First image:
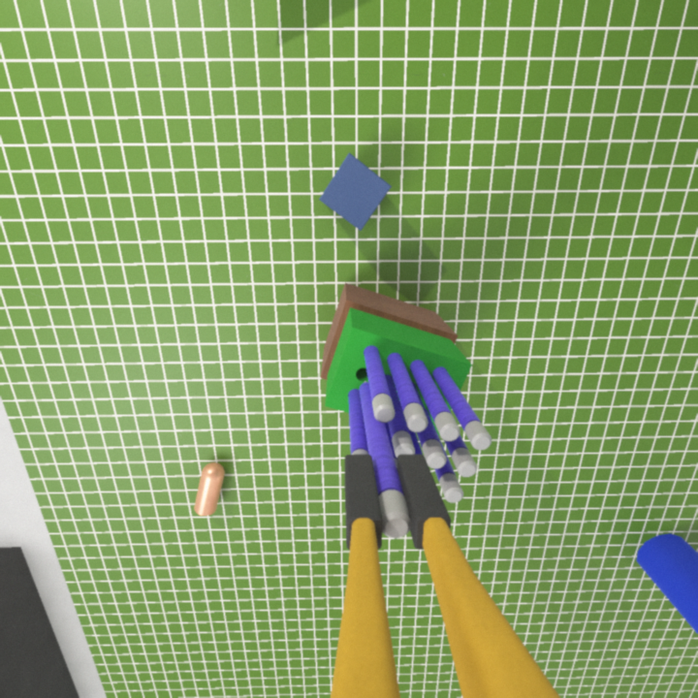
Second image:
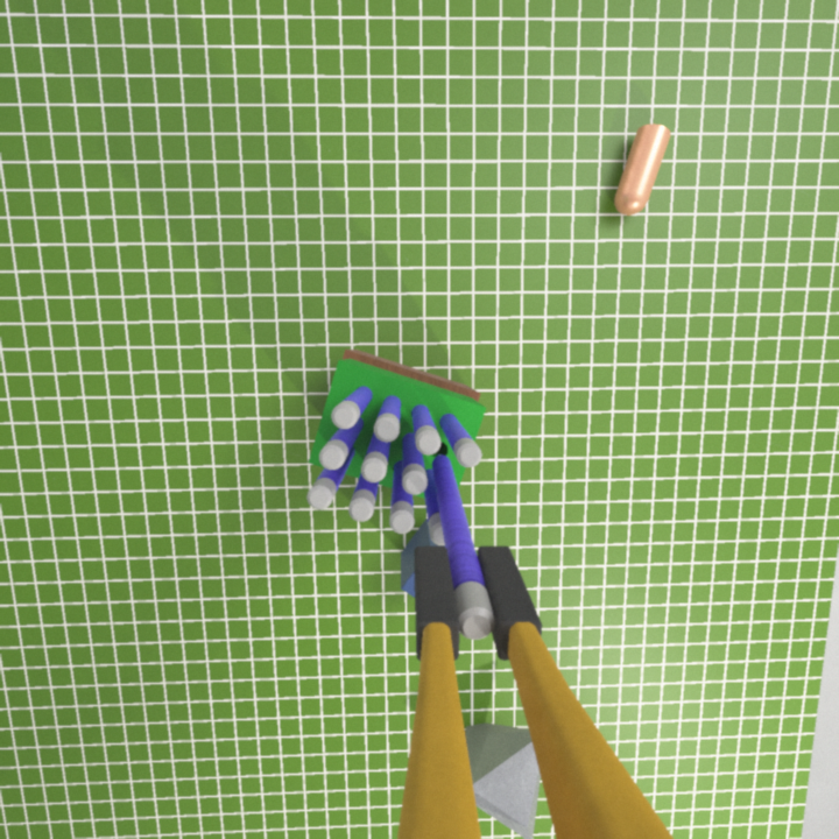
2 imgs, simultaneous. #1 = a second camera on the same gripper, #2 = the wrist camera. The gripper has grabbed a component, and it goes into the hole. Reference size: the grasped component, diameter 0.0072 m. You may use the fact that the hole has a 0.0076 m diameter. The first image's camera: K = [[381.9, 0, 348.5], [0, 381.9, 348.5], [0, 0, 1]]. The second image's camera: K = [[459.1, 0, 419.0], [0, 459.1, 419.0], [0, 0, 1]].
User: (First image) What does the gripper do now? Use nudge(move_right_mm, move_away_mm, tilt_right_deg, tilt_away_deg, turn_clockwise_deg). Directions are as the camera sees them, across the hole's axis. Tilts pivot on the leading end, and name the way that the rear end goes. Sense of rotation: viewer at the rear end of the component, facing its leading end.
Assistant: nudge(-0.6, -0.1, -1, 5, 0)
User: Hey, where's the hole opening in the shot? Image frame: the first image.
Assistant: (363, 374)
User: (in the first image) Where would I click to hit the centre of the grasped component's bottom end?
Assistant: (365, 381)
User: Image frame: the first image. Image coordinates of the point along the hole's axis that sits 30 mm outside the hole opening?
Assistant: (366, 402)
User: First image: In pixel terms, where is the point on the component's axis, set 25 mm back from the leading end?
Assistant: (369, 400)
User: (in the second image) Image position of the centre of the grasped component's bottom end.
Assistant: (439, 454)
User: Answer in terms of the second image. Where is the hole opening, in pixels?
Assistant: (439, 450)
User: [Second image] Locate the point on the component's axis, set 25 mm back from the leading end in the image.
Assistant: (444, 477)
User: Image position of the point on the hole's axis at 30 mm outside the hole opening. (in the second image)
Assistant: (445, 468)
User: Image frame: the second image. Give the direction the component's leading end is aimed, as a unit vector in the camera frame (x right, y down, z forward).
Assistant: [-0.03, -0.24, 0.97]
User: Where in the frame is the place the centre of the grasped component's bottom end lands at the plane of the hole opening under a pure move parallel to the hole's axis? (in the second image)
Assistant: (437, 450)
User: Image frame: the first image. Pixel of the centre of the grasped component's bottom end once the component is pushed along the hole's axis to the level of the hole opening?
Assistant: (364, 374)
